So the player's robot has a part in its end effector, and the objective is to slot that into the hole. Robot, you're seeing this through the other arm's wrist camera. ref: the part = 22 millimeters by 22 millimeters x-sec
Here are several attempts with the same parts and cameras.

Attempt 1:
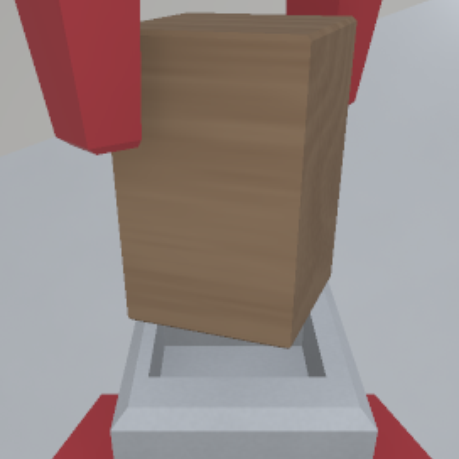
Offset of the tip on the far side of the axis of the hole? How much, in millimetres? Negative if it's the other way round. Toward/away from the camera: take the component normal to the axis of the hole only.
-6
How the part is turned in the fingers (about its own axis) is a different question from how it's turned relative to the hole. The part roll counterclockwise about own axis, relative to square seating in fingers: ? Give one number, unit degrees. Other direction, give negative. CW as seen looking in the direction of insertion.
+29
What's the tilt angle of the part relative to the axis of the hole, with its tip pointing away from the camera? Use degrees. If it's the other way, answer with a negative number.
0
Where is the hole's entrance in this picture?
[235, 333]

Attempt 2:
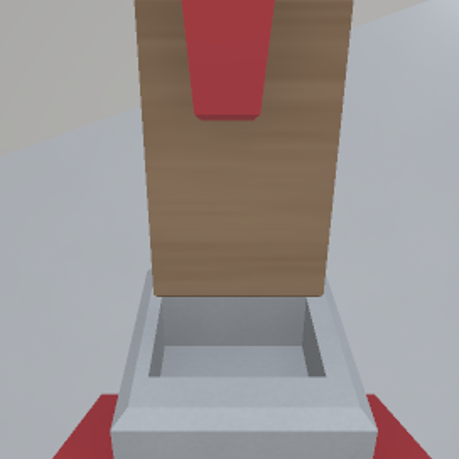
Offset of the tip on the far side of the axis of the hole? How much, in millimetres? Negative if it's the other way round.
0
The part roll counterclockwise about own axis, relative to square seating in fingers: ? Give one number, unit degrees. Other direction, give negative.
0
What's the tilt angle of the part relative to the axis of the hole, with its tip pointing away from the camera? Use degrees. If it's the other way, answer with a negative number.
0
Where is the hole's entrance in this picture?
[235, 333]

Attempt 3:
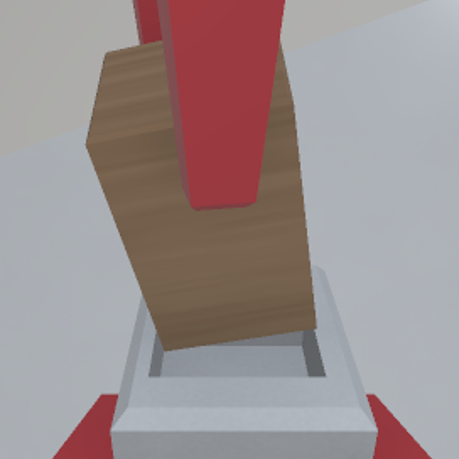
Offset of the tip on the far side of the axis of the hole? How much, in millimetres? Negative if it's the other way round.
+3
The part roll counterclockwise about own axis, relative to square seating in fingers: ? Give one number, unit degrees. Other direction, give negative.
-13
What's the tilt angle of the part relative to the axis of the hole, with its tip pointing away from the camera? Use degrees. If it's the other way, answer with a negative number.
+16
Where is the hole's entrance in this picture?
[235, 333]

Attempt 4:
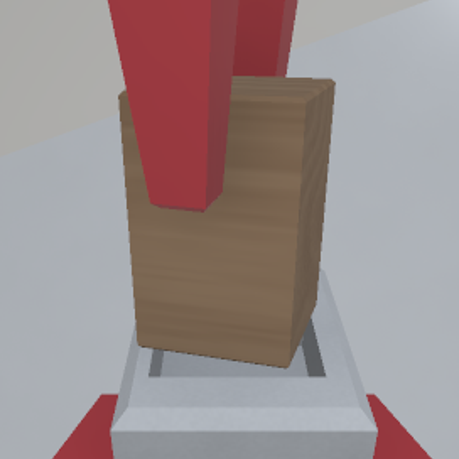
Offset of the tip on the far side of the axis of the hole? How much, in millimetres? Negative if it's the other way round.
0
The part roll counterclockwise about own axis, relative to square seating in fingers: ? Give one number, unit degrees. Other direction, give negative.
0
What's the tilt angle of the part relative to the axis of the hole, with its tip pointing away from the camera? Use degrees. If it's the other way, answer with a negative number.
-3
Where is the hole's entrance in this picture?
[235, 333]

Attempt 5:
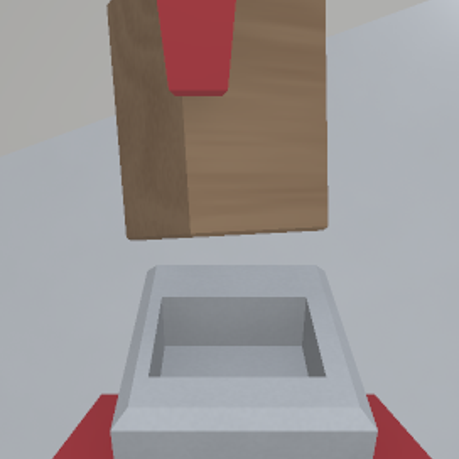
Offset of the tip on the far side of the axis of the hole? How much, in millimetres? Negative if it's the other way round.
+5
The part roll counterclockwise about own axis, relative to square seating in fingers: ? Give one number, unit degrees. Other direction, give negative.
+31
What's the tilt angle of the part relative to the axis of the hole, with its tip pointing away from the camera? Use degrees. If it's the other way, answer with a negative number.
-21
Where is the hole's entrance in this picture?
[235, 333]

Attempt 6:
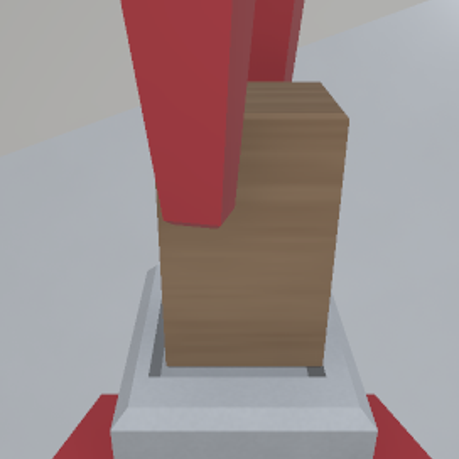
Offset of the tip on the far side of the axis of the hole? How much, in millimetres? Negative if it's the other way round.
+1
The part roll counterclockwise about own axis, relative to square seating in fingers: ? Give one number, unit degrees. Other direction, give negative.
+15
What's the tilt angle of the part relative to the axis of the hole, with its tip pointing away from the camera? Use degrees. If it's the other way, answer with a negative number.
0
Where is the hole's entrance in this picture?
[235, 333]

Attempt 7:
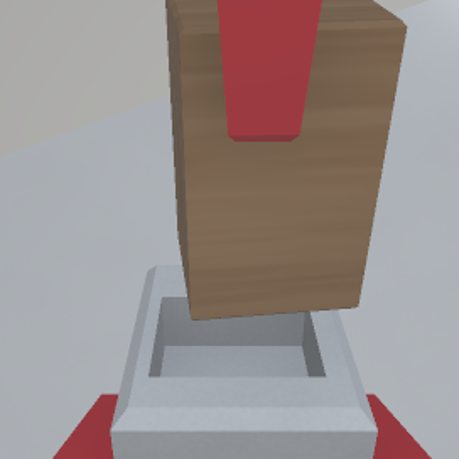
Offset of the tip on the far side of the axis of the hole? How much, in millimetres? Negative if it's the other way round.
-1
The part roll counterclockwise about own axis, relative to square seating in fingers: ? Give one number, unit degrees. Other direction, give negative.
+7
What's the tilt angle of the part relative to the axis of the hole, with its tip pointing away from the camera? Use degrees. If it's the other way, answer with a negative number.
+8
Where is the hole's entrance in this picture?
[235, 333]

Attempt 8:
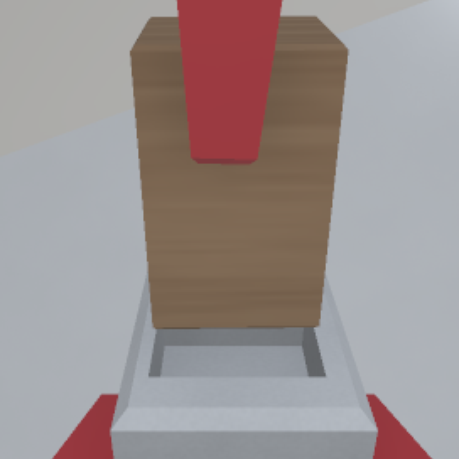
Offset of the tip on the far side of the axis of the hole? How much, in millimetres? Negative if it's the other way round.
-1
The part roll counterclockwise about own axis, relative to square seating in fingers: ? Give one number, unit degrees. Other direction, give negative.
0
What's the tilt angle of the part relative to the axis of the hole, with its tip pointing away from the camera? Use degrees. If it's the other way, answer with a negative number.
+3
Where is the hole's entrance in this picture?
[235, 333]
